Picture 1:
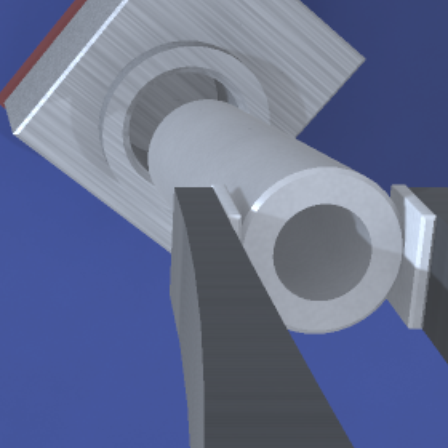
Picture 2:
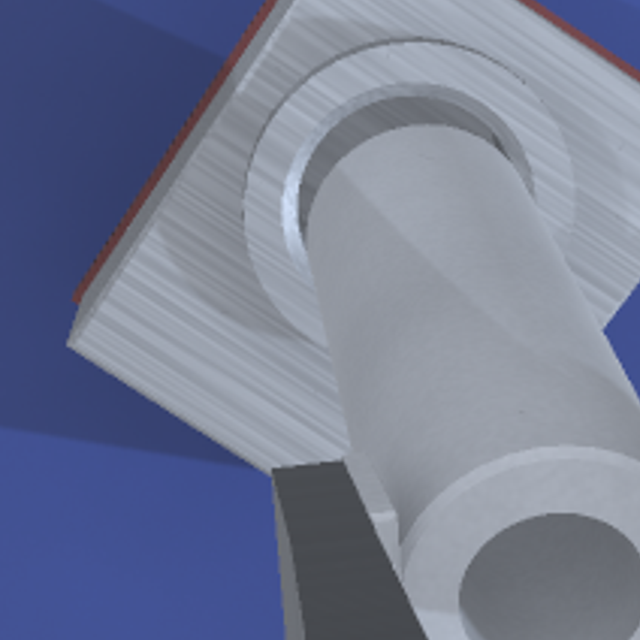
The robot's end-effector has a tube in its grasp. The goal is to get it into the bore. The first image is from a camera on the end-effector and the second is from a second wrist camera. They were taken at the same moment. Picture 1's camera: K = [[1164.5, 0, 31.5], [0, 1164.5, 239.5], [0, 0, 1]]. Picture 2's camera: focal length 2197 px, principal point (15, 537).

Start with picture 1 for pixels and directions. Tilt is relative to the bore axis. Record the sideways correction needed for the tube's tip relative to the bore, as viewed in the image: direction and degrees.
Left, 2.4°

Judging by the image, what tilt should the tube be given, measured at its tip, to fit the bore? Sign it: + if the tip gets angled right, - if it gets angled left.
-2.4°

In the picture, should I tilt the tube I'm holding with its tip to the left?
Yes

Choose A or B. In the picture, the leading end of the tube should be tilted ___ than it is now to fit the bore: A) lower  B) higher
B

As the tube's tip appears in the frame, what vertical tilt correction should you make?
Tip tilted up

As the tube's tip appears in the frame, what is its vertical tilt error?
Tip tilted down
